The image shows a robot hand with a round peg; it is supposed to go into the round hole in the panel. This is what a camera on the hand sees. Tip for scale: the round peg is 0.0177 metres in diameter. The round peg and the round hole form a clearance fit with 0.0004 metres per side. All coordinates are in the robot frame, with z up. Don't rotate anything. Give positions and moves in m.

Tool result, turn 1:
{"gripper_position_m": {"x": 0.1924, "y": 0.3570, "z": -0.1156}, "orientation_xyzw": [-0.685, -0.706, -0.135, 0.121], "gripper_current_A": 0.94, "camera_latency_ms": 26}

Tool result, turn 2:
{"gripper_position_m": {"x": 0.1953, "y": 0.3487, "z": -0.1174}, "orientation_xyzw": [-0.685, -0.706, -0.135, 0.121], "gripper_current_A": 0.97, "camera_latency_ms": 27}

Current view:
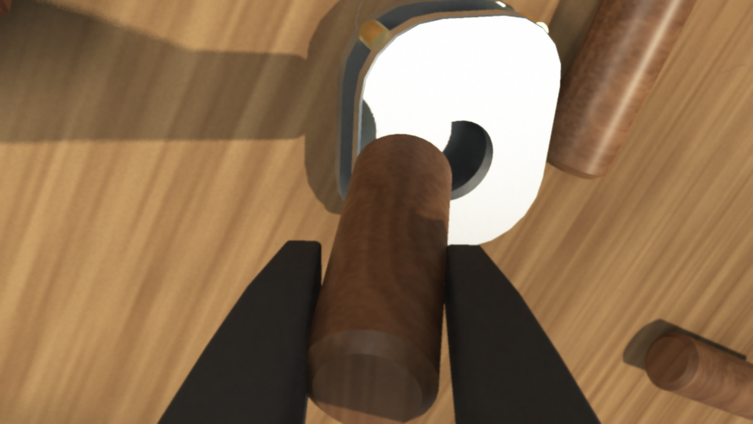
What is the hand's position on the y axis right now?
0.3487 m
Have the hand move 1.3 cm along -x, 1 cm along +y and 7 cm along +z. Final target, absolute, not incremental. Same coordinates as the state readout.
{"x": 0.1823, "y": 0.3587, "z": -0.0474}
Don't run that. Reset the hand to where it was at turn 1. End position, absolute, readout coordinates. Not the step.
{"x": 0.1924, "y": 0.3570, "z": -0.1156}
